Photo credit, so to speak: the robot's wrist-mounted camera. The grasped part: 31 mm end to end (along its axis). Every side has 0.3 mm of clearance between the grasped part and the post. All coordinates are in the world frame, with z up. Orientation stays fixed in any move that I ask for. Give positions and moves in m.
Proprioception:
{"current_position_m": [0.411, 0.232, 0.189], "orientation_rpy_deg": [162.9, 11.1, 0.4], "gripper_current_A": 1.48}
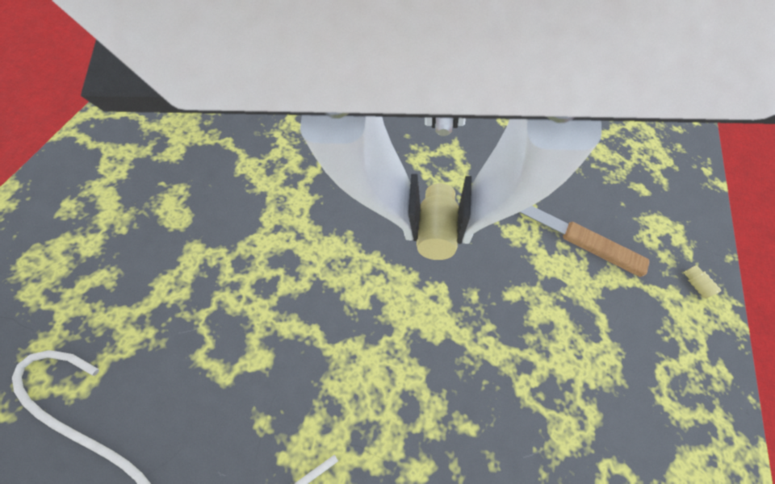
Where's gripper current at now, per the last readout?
1.48 A

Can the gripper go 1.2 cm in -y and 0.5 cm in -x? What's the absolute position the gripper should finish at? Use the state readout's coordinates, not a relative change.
[0.406, 0.220, 0.189]
